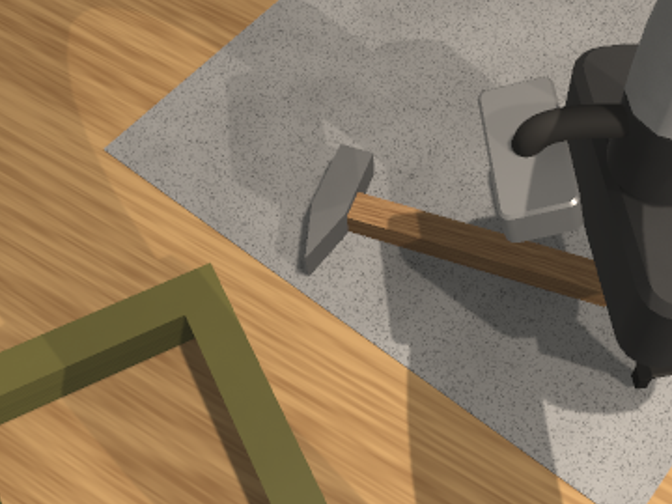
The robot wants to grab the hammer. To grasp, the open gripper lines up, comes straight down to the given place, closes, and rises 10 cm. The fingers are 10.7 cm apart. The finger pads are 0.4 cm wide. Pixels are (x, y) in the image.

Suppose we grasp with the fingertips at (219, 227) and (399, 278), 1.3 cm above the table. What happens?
It's held firmly, and lifts cleanly.
